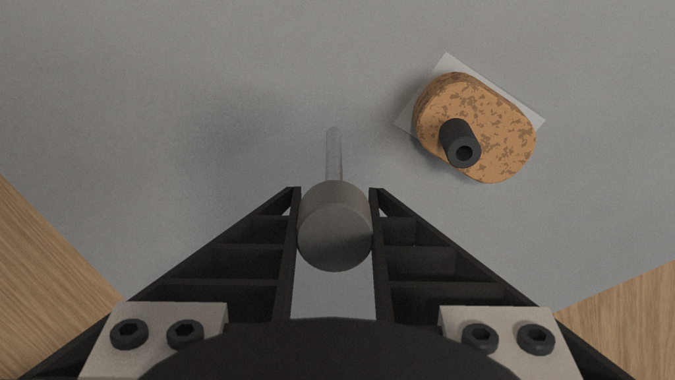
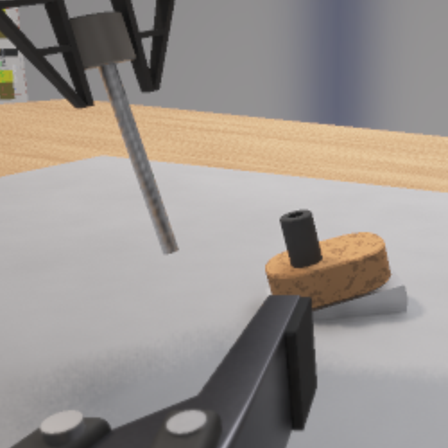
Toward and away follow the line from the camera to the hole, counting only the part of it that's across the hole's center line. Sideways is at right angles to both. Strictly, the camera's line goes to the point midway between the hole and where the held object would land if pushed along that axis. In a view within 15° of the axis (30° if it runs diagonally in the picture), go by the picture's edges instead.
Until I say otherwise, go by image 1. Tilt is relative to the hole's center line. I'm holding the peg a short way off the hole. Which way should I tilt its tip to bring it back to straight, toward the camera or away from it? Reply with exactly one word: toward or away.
toward
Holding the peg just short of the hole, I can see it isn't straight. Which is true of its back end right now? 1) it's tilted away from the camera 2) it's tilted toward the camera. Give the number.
2
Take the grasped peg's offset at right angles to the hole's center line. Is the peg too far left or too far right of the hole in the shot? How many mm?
Left, 37.3 mm
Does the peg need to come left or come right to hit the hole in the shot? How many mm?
Right, 37.3 mm
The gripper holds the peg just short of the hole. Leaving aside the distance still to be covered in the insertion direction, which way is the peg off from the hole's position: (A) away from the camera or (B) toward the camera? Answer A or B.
B
